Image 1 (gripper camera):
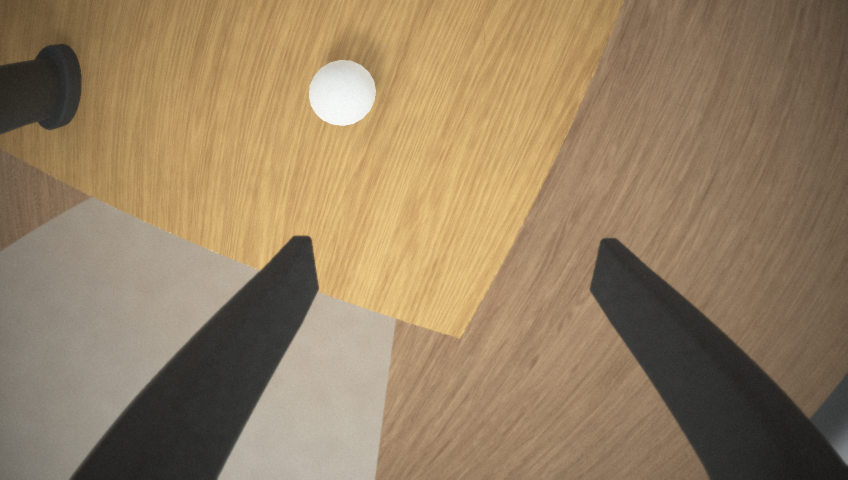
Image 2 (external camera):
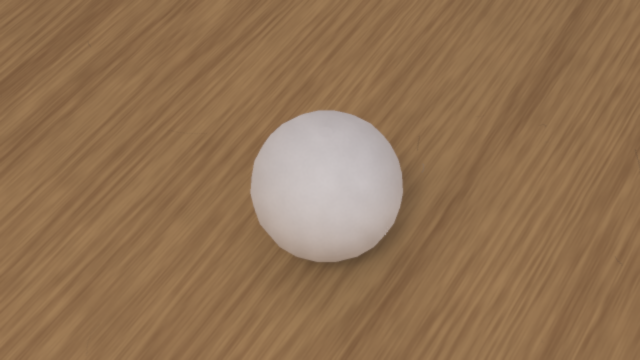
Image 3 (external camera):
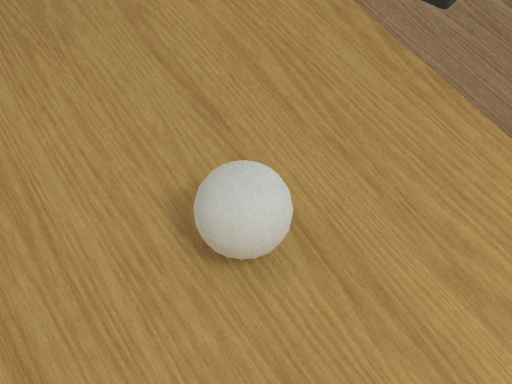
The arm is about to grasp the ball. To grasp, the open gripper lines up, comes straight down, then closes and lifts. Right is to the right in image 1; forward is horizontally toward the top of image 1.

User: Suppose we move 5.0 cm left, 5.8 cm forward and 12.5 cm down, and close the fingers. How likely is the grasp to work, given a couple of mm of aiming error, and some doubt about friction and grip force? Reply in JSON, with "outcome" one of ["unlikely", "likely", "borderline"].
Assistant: {"outcome": "borderline"}
